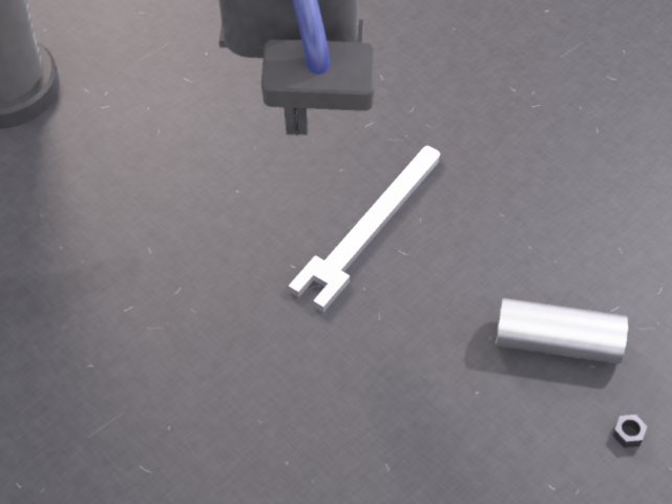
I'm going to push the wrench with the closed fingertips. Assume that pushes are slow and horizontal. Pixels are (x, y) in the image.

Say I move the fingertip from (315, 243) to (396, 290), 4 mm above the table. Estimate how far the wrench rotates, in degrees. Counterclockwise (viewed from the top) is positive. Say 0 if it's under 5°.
39
